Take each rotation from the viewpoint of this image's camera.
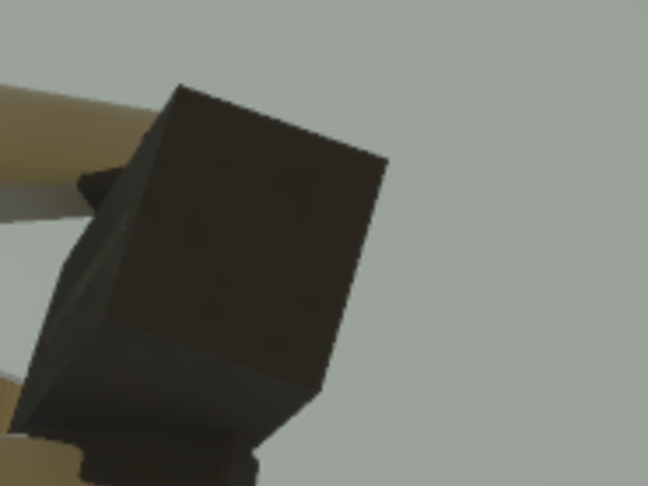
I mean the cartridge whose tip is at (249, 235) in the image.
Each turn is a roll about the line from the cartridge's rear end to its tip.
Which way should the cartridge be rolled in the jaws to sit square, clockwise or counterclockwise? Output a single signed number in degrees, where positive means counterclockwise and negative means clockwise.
7
